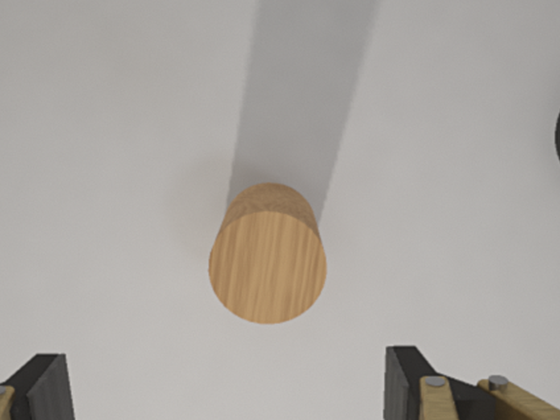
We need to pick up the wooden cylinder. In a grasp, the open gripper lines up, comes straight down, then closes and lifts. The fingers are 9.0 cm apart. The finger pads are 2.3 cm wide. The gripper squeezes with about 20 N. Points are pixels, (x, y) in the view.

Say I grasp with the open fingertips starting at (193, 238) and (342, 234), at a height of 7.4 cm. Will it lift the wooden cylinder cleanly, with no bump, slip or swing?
Yes
